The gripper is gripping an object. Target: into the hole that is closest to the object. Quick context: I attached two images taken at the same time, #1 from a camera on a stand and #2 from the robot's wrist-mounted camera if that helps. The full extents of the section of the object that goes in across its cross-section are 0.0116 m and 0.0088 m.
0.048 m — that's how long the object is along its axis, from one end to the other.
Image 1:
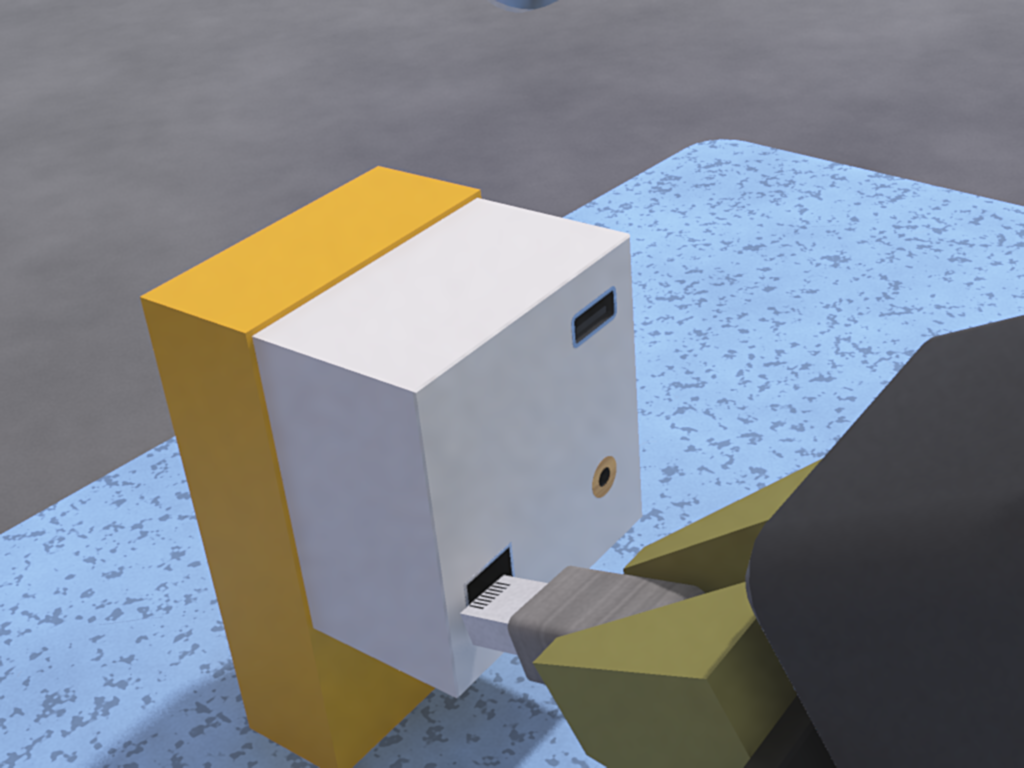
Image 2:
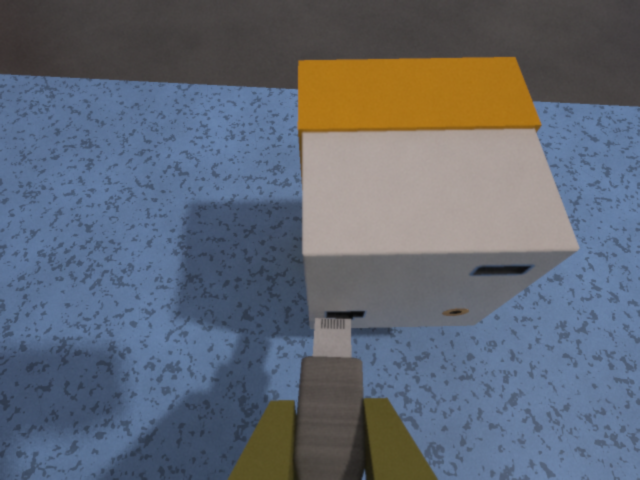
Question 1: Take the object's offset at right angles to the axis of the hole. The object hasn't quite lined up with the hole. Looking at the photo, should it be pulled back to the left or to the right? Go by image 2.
It should be pulled back to the right.

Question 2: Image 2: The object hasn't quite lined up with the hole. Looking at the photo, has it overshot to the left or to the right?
It has overshot to the left.

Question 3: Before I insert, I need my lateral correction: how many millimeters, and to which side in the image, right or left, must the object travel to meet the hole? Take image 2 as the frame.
4.2 mm, right

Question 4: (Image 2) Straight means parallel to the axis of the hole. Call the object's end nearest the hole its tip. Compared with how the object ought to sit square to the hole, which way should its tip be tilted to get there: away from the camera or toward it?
Toward it

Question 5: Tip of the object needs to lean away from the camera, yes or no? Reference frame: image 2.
No

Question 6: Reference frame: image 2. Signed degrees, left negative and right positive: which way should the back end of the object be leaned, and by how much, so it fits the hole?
+3°

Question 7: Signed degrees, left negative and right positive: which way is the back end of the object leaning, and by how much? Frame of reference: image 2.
-3°

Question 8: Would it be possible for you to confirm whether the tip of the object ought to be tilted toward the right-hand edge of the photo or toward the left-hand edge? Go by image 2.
It ought to be tilted toward the left-hand edge.

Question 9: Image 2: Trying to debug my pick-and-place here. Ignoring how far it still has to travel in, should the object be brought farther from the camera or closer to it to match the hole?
Closer

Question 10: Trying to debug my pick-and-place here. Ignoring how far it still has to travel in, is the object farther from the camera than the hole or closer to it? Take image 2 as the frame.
Farther

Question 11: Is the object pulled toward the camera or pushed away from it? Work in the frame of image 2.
pushed
